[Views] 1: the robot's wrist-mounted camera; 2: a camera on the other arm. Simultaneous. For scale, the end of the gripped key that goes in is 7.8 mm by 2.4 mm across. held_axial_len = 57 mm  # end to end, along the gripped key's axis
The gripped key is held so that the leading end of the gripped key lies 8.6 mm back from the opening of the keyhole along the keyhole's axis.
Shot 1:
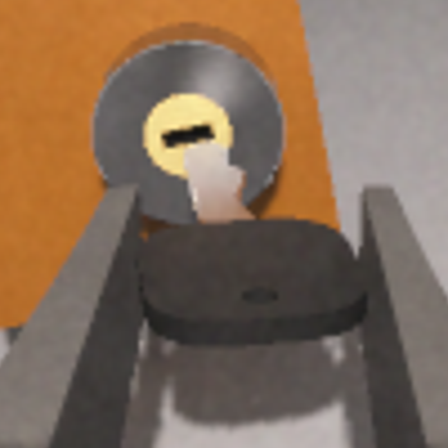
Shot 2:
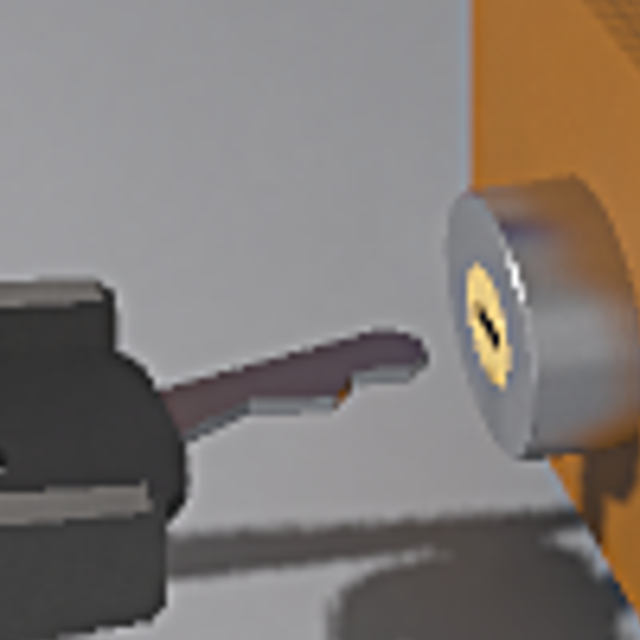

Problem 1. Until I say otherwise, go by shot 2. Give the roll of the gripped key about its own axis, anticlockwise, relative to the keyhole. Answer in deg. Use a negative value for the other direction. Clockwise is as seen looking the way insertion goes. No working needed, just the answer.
-11

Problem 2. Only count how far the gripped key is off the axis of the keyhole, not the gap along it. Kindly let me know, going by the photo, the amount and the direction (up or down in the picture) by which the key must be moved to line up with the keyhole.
Up, 2 mm

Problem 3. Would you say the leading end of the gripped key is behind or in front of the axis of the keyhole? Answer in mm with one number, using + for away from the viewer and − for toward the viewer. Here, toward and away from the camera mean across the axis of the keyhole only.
-2

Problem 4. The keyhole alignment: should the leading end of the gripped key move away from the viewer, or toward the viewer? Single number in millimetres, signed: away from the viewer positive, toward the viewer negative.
2

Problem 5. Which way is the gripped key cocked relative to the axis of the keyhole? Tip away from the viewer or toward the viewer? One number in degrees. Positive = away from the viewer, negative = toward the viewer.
3

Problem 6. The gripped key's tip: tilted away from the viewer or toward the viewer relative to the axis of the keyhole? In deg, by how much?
Away, 3 degrees

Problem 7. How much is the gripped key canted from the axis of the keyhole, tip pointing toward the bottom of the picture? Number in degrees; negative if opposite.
-7

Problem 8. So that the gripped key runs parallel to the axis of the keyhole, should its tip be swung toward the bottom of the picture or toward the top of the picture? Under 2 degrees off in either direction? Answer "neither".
Down
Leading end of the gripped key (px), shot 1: (206, 149)
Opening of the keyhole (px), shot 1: (187, 135)
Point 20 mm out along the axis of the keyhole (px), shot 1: (185, 178)
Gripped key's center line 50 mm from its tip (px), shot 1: (258, 302)
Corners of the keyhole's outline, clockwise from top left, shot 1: (160, 132), (211, 122), (215, 138), (164, 149)
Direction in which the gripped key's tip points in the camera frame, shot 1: [-0.17, -0.44, 0.88]
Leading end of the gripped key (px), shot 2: (423, 351)
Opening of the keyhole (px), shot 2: (488, 325)
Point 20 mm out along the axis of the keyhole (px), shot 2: (317, 350)
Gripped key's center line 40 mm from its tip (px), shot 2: (89, 443)
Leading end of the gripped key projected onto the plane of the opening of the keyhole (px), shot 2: (497, 340)
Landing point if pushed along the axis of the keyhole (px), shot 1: (206, 132)

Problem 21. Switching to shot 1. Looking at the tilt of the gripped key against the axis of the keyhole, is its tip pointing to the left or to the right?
Left

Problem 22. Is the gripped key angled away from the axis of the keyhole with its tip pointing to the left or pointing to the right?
Left
